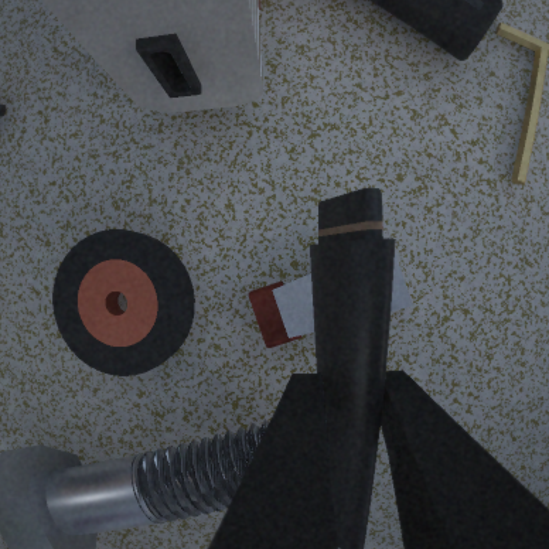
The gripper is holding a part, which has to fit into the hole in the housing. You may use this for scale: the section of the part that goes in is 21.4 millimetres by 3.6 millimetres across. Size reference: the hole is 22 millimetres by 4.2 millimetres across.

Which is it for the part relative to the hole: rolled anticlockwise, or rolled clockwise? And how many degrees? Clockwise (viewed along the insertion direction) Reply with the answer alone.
clockwise, 22°

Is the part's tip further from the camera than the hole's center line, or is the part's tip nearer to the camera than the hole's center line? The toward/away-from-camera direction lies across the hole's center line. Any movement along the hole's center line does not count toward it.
nearer

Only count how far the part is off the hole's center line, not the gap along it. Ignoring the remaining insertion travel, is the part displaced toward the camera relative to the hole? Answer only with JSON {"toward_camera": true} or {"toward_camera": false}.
{"toward_camera": true}

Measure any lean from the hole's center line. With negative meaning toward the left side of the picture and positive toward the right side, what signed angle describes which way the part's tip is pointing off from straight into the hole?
+5°

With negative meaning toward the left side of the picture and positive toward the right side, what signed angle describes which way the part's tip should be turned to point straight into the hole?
-5°

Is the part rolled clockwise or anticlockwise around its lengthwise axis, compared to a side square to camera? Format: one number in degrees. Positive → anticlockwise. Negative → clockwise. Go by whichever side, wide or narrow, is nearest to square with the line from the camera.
-29

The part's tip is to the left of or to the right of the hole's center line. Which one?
right

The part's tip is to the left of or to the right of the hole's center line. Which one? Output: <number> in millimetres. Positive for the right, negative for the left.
33

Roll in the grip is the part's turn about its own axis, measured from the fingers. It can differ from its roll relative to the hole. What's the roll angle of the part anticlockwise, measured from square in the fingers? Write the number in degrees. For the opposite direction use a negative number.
-22
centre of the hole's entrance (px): (172,75)
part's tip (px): (347,196)
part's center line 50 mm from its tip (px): (346,449)
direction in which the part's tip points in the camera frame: [0.00, -0.99, 0.15]
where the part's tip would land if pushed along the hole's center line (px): (332,60)
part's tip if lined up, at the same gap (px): (174,209)
